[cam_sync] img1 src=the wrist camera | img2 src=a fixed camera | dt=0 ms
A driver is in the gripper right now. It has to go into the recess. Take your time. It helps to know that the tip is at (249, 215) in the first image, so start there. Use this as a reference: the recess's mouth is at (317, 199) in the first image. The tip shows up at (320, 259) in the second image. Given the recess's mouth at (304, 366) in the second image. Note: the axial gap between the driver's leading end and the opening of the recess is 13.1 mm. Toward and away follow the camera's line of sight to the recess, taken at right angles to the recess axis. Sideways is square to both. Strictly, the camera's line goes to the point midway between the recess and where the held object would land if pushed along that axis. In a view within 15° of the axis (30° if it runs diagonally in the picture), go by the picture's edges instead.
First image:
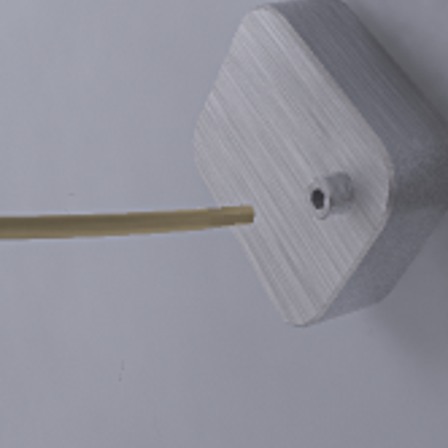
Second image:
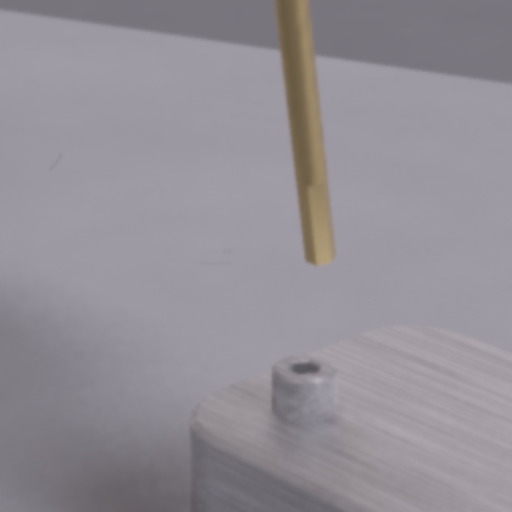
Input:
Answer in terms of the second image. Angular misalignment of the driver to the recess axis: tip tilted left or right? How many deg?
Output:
right, 6 degrees
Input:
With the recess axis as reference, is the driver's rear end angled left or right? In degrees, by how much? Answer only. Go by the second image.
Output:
left, 6 degrees
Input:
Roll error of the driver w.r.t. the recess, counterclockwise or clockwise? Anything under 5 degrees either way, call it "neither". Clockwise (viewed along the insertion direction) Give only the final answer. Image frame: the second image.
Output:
neither
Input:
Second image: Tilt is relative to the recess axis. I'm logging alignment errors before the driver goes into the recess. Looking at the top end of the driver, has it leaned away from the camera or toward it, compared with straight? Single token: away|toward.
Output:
toward
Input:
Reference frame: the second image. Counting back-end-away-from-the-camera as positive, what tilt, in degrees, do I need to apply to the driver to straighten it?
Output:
7 degrees
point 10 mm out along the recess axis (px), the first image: (270, 210)
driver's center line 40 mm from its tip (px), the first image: (42, 227)
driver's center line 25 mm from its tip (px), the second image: (297, 50)
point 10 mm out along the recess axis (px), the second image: (305, 285)
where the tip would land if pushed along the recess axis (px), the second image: (319, 366)
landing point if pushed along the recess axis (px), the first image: (311, 200)
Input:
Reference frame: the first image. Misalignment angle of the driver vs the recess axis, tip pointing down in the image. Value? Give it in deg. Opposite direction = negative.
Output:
+6
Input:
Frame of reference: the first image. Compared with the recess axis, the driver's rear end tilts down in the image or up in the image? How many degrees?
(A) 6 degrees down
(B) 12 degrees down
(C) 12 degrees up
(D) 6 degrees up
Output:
D
